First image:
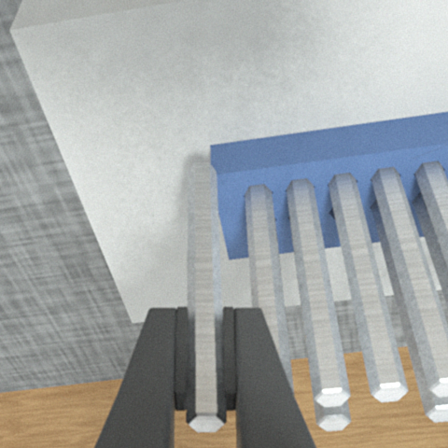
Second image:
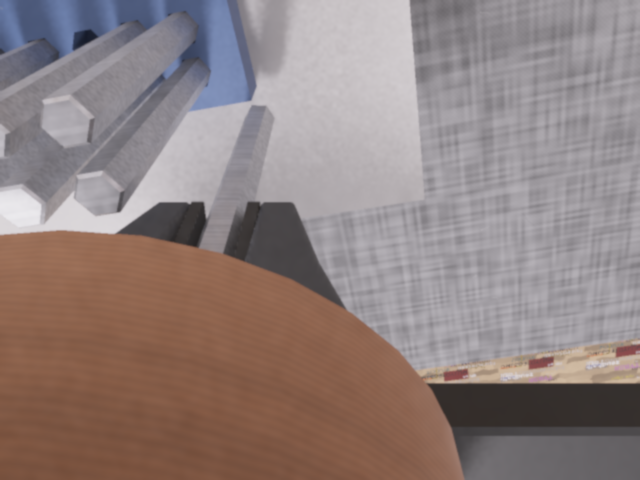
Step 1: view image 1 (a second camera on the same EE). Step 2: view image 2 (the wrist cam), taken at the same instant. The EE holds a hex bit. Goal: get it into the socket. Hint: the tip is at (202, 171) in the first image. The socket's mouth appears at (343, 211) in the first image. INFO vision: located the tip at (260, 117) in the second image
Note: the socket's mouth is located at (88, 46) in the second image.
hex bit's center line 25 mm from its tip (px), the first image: (203, 235)
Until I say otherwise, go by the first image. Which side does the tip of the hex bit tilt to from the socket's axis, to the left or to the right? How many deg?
1 deg left
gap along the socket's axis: 2 mm
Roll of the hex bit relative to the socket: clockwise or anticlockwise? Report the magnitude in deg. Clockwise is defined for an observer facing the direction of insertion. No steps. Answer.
10 deg clockwise
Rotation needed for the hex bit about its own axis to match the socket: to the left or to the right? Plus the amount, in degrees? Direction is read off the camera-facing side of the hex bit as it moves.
10 deg left
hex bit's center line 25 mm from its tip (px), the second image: (247, 158)
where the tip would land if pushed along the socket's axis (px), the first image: (202, 165)
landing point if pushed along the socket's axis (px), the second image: (260, 114)
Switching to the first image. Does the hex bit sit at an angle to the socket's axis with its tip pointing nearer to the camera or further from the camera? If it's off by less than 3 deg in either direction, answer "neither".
neither
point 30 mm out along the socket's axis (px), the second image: (29, 79)
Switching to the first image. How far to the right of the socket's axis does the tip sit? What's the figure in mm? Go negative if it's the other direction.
-37
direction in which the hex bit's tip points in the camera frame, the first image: [-0.01, -0.70, 0.71]
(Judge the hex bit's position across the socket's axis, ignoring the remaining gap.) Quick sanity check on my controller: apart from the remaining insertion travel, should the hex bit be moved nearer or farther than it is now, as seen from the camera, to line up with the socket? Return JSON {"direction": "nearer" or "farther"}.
{"direction": "farther"}
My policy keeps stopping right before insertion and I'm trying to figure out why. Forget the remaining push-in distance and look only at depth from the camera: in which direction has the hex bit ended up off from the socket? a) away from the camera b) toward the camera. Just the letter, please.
b
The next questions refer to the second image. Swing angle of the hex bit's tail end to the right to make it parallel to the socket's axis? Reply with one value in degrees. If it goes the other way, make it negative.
+1
